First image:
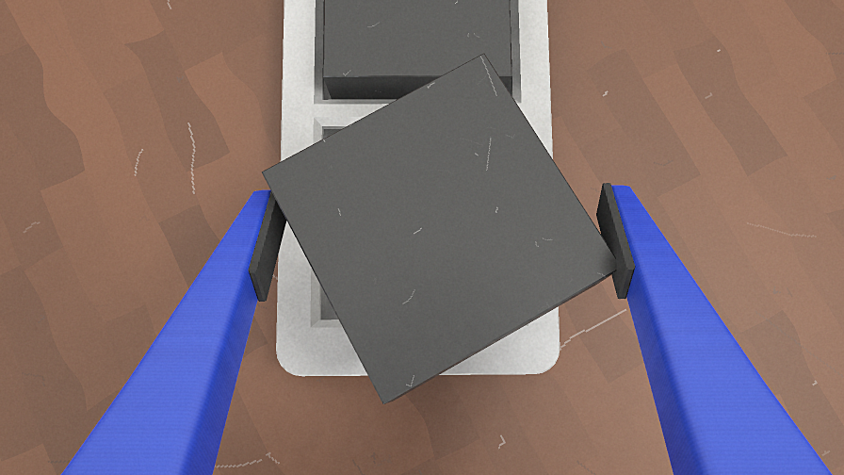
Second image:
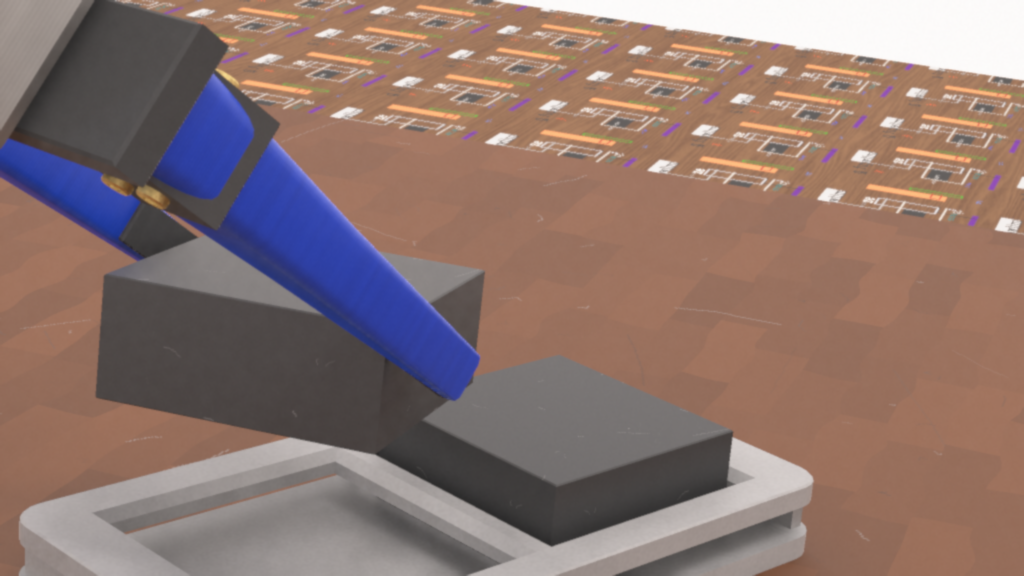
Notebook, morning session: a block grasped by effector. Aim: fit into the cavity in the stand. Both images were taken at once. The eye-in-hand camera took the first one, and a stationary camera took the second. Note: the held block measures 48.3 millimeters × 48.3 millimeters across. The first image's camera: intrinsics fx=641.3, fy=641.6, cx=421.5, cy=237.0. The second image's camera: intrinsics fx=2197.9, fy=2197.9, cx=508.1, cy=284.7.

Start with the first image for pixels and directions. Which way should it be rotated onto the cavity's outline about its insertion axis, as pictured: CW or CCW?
CW
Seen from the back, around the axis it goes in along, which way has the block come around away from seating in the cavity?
Counterclockwise
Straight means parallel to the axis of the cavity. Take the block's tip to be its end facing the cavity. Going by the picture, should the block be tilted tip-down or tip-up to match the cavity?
tip-up
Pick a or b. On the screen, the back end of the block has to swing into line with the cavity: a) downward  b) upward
a
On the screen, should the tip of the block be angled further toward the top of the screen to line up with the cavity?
Yes
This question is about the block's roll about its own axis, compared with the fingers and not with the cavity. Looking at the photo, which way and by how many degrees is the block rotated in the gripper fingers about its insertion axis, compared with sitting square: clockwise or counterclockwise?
counterclockwise, 29°
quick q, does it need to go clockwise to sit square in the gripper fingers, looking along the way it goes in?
yes
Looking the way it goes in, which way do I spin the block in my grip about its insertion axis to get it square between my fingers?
Clockwise
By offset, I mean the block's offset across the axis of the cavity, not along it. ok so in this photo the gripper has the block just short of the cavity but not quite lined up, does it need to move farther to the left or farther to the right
farther to the left
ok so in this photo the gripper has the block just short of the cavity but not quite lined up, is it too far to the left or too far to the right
too far to the right
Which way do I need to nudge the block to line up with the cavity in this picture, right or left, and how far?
Left, 4.2 mm
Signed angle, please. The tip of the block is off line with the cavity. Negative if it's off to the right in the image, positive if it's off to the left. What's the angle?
-3°
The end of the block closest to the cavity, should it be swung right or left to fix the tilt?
It should be swung left.
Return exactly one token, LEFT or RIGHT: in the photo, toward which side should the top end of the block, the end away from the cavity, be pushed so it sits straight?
RIGHT
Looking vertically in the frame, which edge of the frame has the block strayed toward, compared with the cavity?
The bottom edge
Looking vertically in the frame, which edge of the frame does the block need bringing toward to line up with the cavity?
The top edge
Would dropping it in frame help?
No
